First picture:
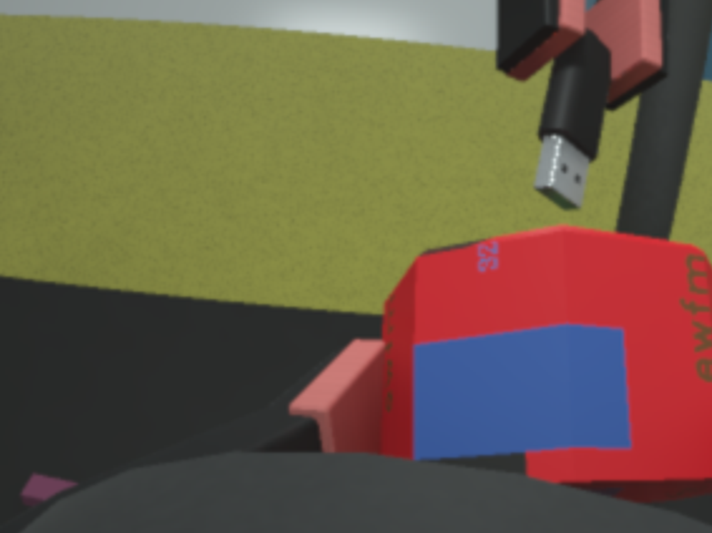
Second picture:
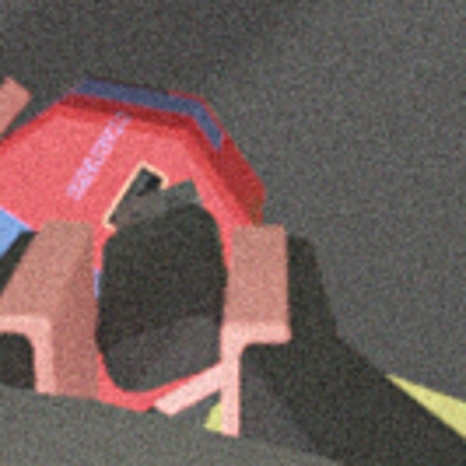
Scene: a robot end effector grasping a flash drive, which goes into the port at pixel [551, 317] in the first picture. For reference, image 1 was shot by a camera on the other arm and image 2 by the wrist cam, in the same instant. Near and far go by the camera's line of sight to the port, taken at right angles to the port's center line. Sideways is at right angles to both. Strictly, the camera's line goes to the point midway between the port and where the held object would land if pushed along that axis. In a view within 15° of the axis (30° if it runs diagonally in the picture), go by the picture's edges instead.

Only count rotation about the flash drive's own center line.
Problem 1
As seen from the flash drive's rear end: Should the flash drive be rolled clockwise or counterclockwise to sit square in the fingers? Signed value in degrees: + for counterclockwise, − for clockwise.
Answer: -23
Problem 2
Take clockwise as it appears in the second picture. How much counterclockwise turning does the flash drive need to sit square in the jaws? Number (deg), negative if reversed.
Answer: -23
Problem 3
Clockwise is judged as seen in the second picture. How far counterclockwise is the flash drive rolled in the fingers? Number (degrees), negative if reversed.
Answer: 23
